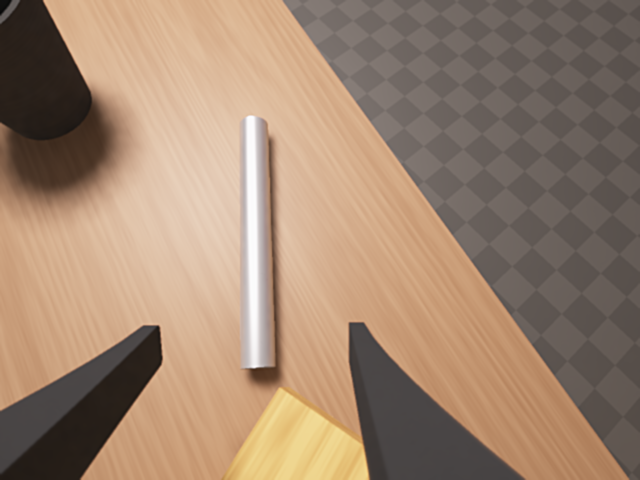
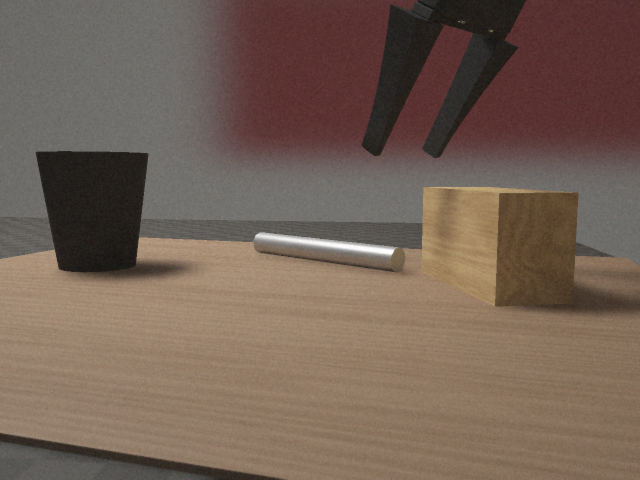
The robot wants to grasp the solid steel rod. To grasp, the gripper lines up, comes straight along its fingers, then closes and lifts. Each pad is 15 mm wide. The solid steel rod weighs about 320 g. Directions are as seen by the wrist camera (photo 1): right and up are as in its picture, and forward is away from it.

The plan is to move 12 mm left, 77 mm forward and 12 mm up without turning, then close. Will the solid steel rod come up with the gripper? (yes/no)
no

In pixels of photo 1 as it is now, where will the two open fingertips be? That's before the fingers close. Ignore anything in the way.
(194, 285) and (316, 283)
